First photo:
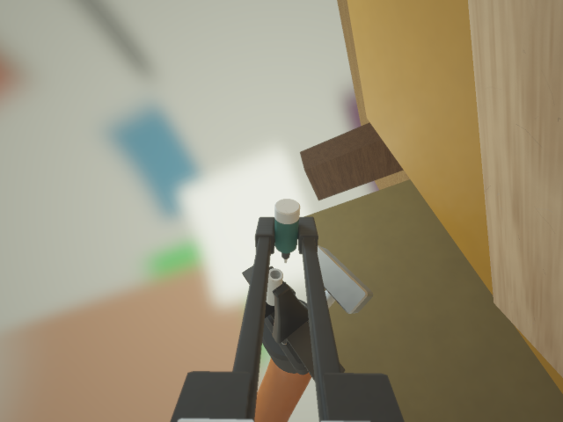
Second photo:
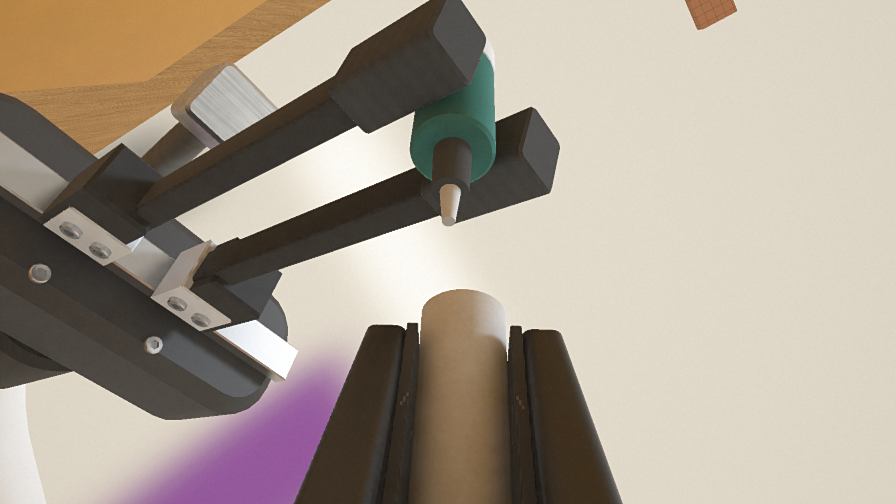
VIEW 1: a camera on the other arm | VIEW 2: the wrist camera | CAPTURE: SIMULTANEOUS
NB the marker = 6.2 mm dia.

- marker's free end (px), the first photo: (285, 262)
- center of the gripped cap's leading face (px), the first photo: (275, 274)
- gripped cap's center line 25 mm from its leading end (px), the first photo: (273, 295)
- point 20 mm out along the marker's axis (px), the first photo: (284, 280)
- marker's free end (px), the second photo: (448, 221)
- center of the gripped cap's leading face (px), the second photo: (463, 313)
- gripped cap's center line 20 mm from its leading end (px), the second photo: (460, 459)
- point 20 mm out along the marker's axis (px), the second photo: (441, 336)
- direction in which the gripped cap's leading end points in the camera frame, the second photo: [0.03, -0.75, 0.66]
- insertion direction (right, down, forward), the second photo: [0.04, -0.70, 0.71]
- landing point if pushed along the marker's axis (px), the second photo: (465, 255)
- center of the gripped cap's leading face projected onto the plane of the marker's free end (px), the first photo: (275, 264)
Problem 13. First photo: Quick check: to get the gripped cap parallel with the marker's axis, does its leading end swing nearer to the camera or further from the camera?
nearer
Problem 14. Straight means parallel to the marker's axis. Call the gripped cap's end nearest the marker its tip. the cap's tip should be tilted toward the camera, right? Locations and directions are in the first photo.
yes
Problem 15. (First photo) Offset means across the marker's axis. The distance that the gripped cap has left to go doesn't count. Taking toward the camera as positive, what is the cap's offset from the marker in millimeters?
2 mm
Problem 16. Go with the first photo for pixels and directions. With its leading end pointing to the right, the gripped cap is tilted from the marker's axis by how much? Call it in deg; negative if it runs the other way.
4
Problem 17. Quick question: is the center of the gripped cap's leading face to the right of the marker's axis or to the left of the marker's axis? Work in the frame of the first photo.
left
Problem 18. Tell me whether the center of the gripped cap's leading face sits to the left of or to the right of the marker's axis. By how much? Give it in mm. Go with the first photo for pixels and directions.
left, 7 mm
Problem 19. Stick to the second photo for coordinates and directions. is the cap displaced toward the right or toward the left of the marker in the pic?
toward the right
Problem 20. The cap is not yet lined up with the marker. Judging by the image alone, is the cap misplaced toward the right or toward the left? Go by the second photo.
Toward the right
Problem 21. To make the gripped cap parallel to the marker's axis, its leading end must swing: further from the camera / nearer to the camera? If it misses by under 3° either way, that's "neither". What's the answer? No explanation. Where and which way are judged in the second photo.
further
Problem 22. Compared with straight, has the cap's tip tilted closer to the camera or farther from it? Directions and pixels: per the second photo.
Closer to the camera.
